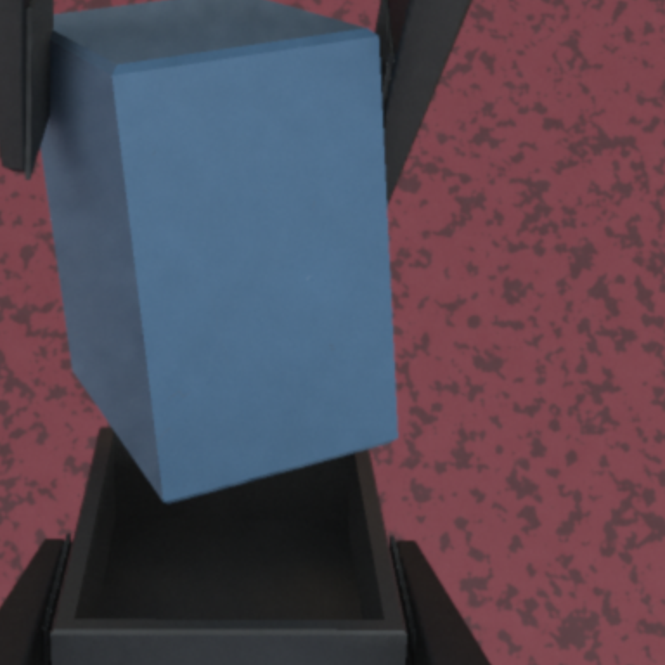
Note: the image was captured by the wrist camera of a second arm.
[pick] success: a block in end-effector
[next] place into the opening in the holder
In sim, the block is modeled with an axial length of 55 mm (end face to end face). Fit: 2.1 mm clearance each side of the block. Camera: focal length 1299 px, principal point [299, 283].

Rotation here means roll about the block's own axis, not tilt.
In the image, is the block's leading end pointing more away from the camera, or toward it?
away
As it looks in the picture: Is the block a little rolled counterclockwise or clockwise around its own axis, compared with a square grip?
counterclockwise
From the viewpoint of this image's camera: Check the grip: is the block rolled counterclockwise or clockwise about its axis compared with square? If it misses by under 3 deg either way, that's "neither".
counterclockwise
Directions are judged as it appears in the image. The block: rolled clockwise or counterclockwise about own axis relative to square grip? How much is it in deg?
21 deg counterclockwise
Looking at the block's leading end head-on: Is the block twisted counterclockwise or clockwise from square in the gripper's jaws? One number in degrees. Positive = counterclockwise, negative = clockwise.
-21
